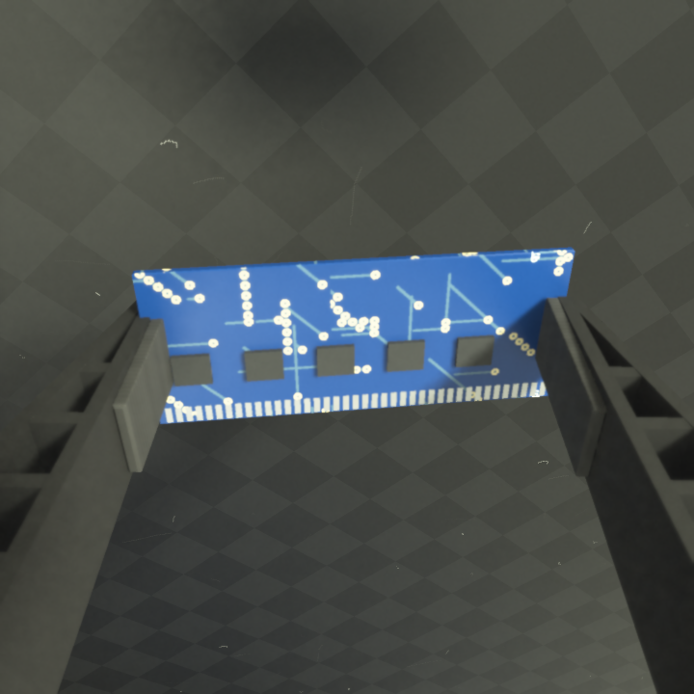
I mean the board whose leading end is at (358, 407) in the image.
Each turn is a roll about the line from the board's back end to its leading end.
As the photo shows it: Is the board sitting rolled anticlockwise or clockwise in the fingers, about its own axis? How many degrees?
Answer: 7.2 degrees anticlockwise
